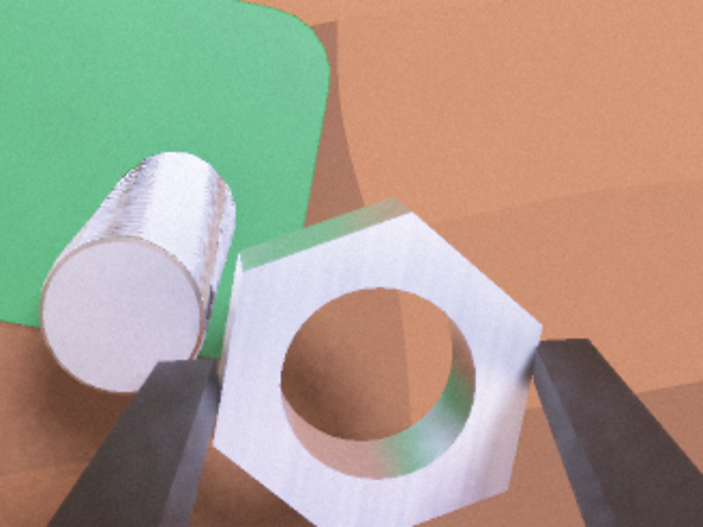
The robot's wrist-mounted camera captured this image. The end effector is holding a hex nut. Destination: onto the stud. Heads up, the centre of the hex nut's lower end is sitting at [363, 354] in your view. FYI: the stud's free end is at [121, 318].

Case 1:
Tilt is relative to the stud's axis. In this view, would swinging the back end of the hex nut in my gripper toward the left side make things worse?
No

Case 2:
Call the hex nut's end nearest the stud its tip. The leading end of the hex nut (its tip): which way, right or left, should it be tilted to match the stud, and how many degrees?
Right, 4°

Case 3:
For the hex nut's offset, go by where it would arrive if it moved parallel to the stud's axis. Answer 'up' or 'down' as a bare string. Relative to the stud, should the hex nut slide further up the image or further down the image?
up

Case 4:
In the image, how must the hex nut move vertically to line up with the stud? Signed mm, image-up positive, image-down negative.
+3.2 mm

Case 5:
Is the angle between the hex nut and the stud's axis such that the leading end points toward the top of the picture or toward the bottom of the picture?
down

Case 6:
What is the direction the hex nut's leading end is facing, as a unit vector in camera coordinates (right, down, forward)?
[-0.18, -0.24, 0.96]

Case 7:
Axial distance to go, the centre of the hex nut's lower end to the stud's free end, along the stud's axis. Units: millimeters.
Can't tell exactly when looking along the axis: about 0 to 20 mm. A side view would help.

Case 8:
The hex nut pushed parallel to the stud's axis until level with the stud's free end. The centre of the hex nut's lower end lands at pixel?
[361, 338]

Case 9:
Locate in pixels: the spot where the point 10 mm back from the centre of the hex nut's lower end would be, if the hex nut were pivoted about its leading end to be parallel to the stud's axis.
[366, 376]
